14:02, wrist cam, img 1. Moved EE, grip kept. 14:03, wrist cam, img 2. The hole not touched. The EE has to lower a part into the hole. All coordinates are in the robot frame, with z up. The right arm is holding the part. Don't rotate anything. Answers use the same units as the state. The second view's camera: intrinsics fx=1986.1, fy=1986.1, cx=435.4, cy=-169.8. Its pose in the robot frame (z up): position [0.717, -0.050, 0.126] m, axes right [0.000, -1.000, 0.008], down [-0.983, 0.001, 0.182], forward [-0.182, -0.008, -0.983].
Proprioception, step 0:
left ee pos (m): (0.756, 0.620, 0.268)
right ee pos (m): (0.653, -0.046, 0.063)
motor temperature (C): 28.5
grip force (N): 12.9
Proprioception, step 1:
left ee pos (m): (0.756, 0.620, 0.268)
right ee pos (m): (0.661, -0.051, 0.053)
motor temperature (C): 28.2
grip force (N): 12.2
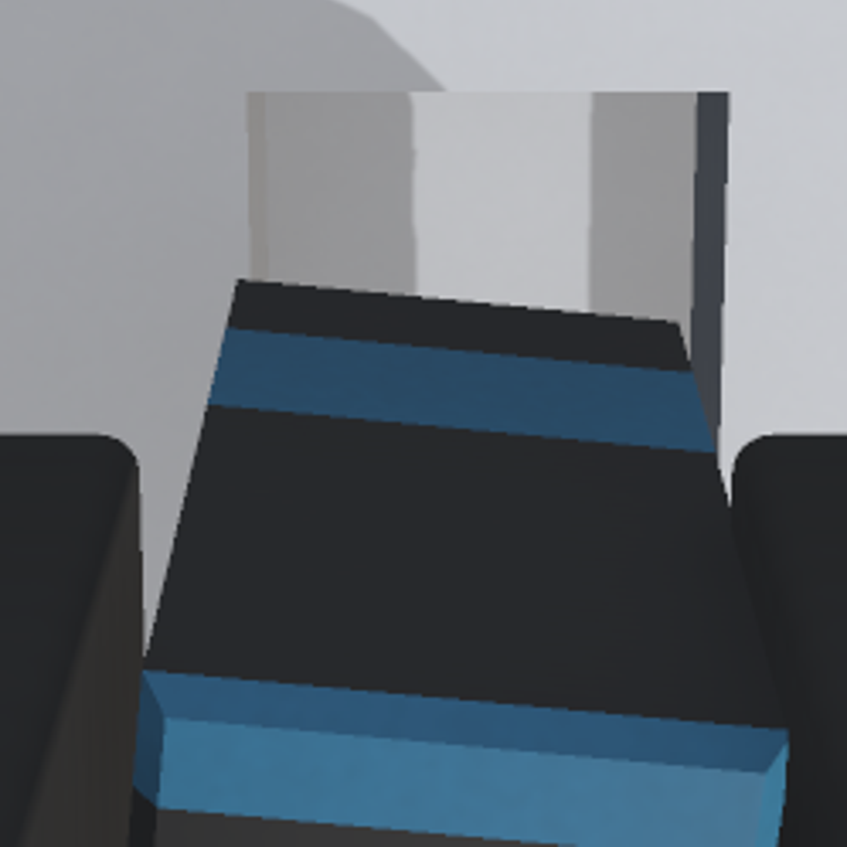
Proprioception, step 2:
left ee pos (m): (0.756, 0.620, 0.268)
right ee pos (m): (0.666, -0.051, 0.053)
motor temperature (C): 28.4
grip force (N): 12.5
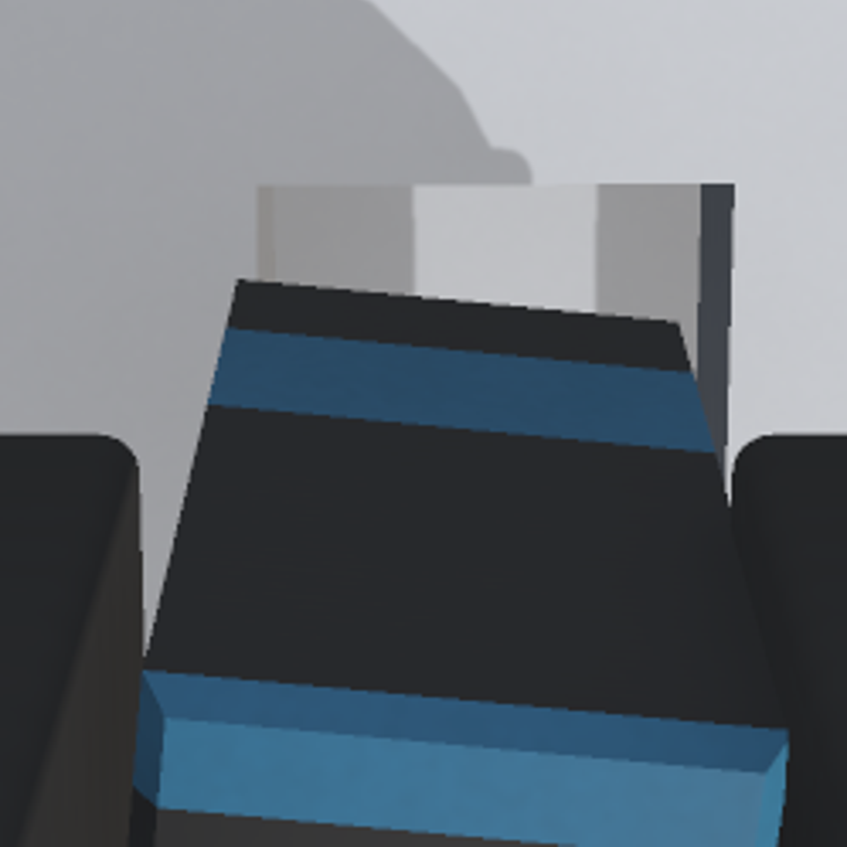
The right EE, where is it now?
(0.666, -0.051, 0.053)
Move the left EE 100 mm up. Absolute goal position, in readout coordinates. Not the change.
(0.756, 0.620, 0.368)
